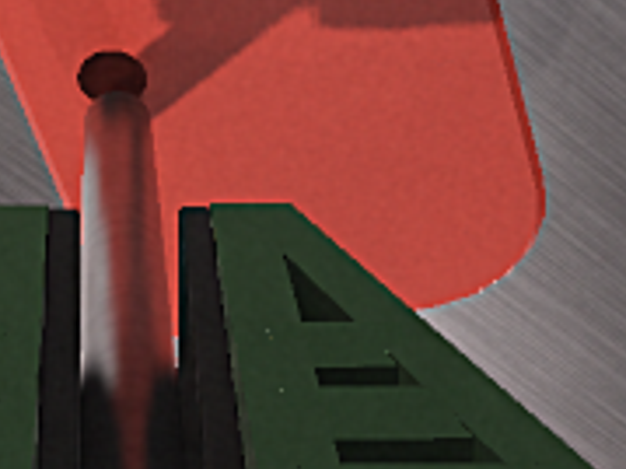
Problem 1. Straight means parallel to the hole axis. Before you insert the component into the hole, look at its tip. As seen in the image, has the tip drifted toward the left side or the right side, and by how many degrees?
The left side, 2 degrees

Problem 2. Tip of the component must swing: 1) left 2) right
2

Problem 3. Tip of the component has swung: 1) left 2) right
1

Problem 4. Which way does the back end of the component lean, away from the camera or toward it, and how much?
Toward the camera, 18 degrees.

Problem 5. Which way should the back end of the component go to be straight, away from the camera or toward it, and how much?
Away from the camera, 18 degrees.

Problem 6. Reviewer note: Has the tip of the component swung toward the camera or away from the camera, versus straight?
The tip has swung 18° away from the camera.

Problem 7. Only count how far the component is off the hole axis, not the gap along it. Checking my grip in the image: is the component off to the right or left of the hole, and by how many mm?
Right, 0.6 mm

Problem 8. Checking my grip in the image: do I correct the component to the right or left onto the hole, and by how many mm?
Left, 0.6 mm

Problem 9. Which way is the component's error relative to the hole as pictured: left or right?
Right

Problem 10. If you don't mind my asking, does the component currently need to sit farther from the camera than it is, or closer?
closer

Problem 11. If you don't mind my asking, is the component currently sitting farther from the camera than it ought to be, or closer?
farther
